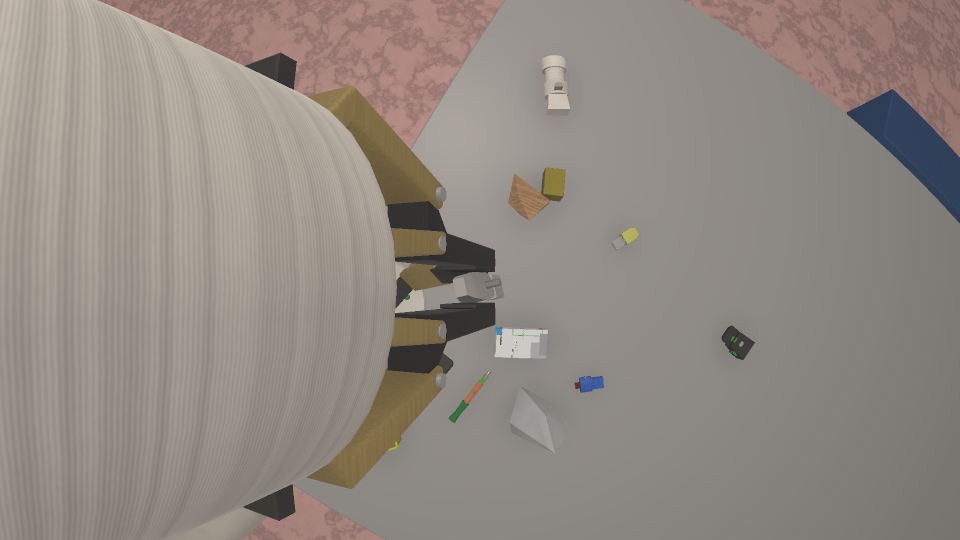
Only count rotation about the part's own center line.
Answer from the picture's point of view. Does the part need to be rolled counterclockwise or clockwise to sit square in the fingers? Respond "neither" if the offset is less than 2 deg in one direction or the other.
clockwise
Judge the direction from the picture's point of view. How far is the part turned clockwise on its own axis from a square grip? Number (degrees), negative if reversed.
-14
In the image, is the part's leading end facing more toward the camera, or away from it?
away
